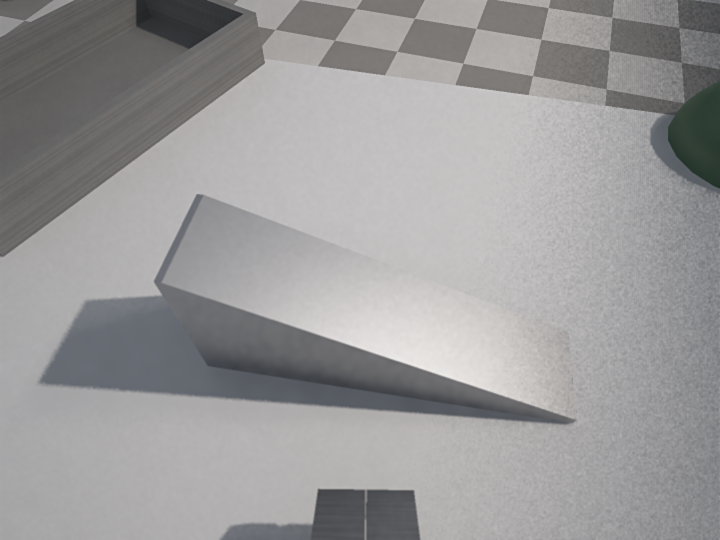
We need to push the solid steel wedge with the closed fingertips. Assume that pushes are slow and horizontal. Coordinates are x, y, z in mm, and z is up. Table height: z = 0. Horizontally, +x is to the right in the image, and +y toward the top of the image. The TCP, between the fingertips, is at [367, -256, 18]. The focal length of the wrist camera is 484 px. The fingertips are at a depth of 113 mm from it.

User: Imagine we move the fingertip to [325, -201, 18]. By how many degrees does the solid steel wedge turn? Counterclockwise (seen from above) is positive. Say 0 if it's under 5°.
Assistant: -15

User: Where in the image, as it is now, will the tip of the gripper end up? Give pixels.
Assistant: [225, 310]
